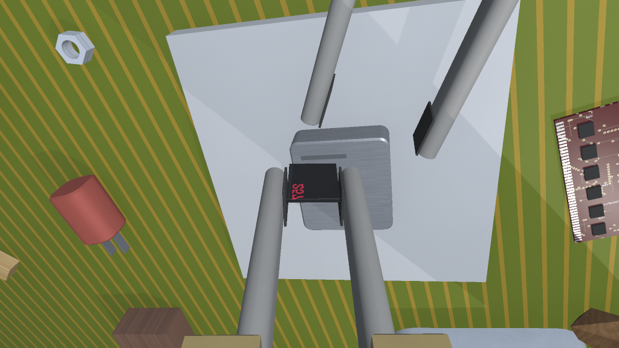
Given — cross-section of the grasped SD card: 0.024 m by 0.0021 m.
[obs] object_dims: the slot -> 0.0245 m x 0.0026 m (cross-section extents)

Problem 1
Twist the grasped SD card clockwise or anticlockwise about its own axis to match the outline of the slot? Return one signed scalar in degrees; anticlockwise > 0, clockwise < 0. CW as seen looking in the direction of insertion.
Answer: 8
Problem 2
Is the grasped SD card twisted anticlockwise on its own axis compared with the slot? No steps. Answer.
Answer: No
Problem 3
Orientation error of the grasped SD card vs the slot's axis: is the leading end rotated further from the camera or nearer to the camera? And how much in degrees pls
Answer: Further, 3 degrees
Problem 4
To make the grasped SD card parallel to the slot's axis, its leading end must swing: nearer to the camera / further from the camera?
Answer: Nearer
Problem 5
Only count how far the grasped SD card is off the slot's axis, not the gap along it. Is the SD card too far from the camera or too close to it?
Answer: Too far from the camera, by 2 mm.
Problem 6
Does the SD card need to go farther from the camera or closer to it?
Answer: Closer to the camera, by 2 mm.
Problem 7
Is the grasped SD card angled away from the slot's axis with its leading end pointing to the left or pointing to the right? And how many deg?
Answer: Left, 8 degrees
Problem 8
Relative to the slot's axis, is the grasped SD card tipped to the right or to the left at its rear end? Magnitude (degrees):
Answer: Right, 8 degrees
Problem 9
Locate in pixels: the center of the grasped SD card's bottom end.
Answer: (312, 165)
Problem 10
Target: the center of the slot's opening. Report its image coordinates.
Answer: (323, 157)
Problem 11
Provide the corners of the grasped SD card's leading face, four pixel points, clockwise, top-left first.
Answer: (289, 163), (336, 163), (335, 166), (289, 167)
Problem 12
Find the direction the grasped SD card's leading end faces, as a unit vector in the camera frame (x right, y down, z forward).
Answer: [0.00, -0.52, 0.85]
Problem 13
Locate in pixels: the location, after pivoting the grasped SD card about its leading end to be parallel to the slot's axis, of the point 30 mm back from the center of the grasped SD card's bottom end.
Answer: (303, 199)
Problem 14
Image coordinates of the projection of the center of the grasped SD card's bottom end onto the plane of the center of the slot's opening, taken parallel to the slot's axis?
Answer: (314, 157)
